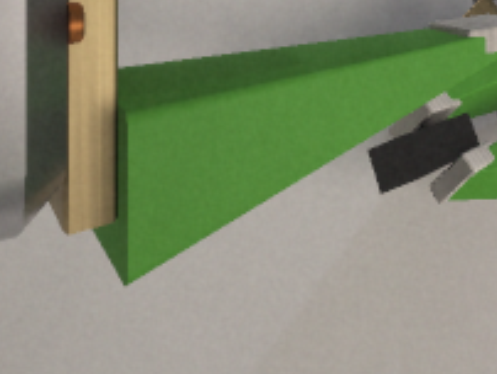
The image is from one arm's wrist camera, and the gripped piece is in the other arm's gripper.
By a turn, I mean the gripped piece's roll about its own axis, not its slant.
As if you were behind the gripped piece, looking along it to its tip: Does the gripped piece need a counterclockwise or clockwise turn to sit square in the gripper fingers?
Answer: Clockwise
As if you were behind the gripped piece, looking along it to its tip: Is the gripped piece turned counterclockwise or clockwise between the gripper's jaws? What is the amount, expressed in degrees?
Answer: Counterclockwise, 20°
